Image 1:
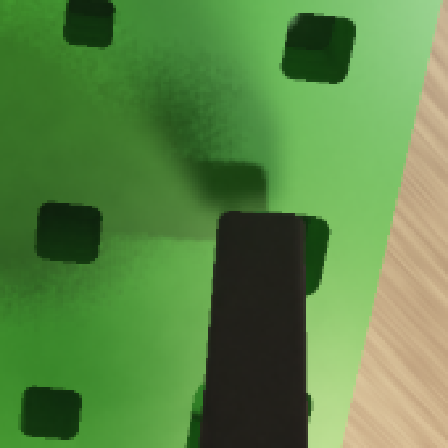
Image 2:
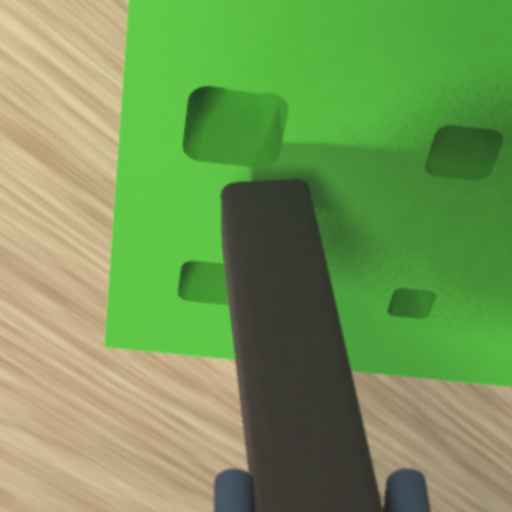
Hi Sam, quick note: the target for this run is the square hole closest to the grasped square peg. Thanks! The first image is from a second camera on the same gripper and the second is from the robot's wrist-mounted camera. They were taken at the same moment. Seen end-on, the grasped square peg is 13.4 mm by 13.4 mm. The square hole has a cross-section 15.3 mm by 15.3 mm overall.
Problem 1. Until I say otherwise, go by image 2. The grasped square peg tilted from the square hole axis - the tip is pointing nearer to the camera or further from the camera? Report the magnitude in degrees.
further, 10.0°
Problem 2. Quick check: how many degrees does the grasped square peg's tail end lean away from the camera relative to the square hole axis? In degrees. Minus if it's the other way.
-10.0
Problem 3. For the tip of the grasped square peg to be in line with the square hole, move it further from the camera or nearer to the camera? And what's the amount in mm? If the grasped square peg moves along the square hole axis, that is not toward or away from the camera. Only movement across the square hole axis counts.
nearer, 7.1 mm
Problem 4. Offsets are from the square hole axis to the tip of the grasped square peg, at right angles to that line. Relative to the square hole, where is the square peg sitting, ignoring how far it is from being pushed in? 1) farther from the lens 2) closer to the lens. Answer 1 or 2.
1
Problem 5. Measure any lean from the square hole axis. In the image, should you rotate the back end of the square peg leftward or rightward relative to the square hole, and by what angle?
Leftward, 5.9°
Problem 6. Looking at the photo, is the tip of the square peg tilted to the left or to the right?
To the left.
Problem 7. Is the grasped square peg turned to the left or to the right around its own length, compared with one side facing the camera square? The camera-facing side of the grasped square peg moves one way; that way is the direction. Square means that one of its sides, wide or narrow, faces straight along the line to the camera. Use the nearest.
right
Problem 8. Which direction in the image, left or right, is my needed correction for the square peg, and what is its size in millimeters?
Left, 5.0 mm
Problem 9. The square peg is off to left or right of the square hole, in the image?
Right
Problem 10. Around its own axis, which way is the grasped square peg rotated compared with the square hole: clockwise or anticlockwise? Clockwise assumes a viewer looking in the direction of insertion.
anticlockwise
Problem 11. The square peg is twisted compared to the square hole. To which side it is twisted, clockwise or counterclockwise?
Counterclockwise
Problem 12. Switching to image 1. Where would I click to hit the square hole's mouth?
[280, 254]
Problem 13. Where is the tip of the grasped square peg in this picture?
[259, 247]
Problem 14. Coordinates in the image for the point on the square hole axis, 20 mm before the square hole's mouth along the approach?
[294, 311]
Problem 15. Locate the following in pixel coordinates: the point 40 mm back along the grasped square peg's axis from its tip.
[253, 424]
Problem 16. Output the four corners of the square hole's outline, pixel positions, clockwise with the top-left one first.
[242, 208], [333, 218], [317, 299], [228, 290]
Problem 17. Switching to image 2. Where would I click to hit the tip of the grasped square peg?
[265, 217]
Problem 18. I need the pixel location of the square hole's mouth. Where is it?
[234, 128]
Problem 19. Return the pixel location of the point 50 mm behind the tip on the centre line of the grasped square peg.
[306, 457]
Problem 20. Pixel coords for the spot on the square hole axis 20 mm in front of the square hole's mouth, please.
[230, 220]
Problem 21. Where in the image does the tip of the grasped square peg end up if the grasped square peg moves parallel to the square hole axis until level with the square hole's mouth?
[265, 163]
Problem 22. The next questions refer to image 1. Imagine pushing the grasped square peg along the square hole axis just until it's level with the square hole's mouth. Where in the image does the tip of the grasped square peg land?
[252, 216]
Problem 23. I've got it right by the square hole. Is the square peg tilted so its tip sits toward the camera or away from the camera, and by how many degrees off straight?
Tip toward the camera, 8.2°
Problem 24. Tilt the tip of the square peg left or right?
Left
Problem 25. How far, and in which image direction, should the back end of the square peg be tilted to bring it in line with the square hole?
8.3° to the right
